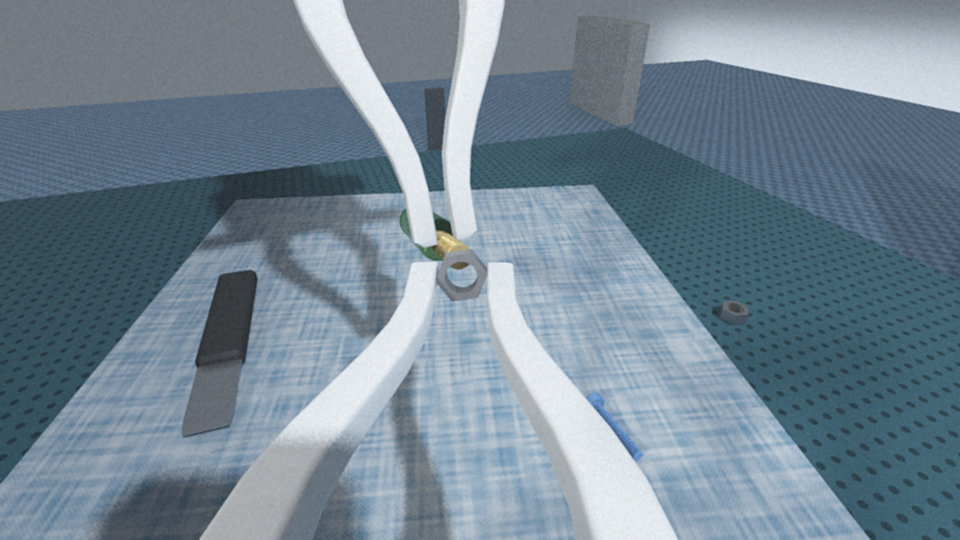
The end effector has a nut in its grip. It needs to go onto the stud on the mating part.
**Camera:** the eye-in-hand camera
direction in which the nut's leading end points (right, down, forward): [0.01, -0.23, 0.97]
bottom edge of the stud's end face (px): (459, 269)
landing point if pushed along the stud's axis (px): (459, 269)
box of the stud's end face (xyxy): [446, 244, 472, 269]
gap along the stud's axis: 3.6 mm
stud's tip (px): (459, 257)
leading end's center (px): (462, 271)
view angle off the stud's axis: 18°
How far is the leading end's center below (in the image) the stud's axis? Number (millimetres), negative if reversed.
3.7
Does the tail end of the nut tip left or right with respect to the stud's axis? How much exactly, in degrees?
left, 17°
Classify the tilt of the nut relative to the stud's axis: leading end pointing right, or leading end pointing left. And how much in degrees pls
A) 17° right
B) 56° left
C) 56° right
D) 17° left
A
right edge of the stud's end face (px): (472, 256)
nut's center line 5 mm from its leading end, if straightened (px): (466, 276)
